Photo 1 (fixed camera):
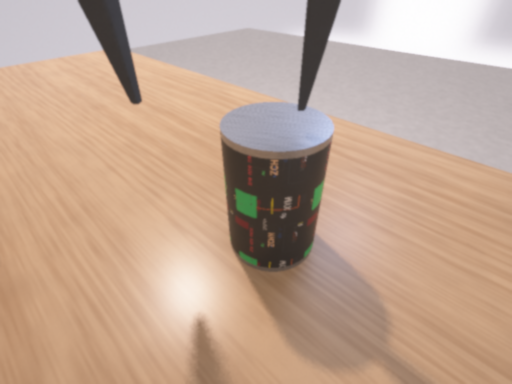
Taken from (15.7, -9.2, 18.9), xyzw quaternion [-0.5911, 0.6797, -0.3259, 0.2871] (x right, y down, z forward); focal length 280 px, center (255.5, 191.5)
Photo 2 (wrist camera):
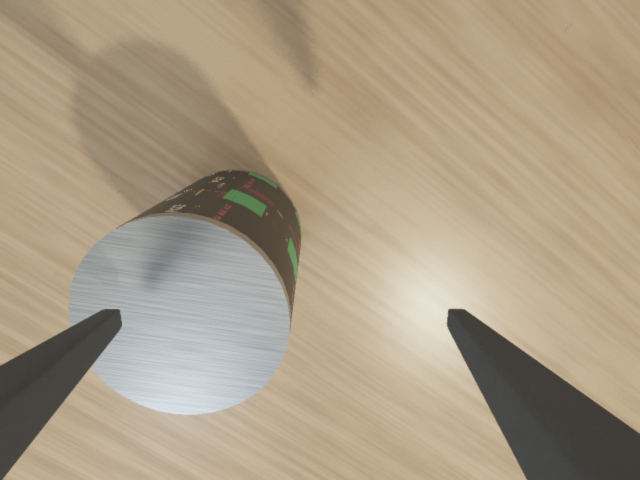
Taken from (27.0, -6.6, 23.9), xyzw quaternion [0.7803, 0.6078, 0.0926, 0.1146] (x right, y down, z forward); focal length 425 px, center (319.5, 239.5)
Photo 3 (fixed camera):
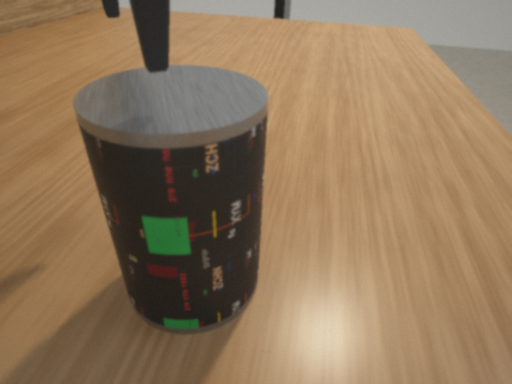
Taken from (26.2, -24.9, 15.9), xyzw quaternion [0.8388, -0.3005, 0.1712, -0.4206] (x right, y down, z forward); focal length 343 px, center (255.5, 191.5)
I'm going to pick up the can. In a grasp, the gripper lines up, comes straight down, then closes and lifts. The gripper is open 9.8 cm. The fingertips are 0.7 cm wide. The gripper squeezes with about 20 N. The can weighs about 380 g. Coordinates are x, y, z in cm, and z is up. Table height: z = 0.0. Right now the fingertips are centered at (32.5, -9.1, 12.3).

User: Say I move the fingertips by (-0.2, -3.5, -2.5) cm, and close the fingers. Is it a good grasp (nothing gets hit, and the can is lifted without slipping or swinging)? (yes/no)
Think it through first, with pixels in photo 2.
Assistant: Open fingertips: (57, 303) and (329, 302)
Their height above the table: 9.9 cm
Way in: clear.
The fingers overlap it by 1.1 cm from their tips.
Width at the pads: 7.3 cm
Once gripped, the pads press on it head-on.
Weight: about 380 g
Center of mass: (217, 265), 0.2 cm horizontally from the middle of where it's gripped
The pads can hold that.
Answer: yes
